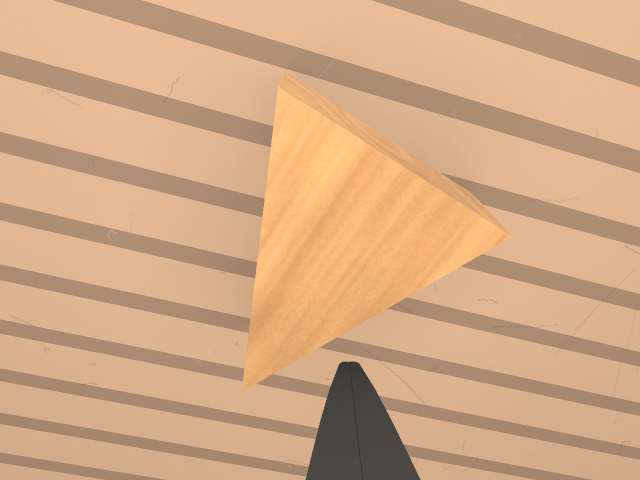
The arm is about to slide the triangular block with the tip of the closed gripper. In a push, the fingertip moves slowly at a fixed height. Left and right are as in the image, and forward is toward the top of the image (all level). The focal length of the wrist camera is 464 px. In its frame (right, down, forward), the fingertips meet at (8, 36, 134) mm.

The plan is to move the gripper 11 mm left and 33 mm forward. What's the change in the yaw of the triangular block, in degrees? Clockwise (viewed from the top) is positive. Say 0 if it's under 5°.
24

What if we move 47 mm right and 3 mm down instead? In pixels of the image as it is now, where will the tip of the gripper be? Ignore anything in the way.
(508, 356)

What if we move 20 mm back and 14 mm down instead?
(343, 386)

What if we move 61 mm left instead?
(136, 369)

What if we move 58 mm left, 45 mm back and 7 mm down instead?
(175, 457)

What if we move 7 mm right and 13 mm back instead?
(370, 398)
